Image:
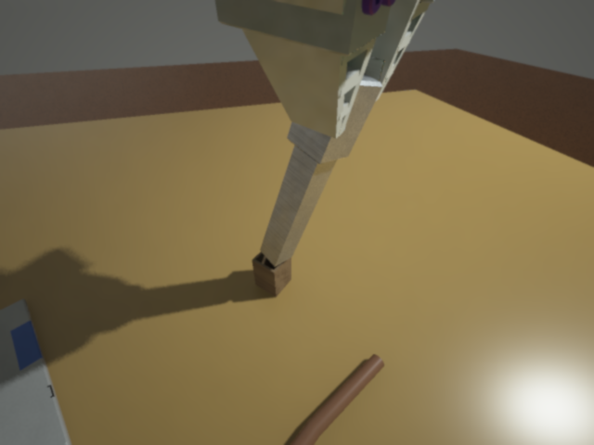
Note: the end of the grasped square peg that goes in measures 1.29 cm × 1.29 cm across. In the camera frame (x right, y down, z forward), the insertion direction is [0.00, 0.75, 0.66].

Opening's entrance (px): [271, 257]
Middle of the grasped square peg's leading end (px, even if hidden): [275, 254]
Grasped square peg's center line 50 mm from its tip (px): [305, 180]
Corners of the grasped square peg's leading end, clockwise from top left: [261, 251], [276, 243], [290, 257], [274, 266]
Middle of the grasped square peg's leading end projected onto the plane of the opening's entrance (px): [276, 259]
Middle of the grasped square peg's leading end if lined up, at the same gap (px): [271, 252]
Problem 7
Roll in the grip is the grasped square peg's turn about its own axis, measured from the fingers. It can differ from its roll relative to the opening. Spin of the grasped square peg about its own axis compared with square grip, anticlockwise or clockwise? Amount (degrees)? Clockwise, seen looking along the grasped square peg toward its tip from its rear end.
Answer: Clockwise, 14°
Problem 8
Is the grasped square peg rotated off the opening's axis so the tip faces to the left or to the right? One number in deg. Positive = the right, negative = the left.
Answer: -17
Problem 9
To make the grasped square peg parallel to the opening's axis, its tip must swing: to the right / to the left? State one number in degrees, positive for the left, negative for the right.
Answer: -17
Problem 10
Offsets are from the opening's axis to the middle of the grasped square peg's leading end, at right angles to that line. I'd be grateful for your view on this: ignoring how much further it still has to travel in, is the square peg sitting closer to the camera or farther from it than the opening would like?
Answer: closer
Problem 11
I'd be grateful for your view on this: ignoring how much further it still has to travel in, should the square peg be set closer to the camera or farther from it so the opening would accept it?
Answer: farther
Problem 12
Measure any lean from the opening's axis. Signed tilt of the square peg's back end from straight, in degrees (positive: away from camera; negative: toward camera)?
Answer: -3°
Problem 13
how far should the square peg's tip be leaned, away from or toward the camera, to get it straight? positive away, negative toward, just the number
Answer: -3°
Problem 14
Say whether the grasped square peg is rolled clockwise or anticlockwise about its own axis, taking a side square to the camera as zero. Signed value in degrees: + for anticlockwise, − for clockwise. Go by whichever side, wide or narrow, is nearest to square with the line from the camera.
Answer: -33
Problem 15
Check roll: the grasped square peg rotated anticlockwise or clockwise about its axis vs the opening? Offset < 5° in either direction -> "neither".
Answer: Clockwise
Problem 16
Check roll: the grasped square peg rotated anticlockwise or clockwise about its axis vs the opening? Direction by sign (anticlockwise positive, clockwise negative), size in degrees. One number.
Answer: -12
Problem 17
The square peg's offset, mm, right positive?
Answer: 2 mm
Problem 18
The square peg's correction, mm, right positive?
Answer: -2 mm
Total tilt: 17°
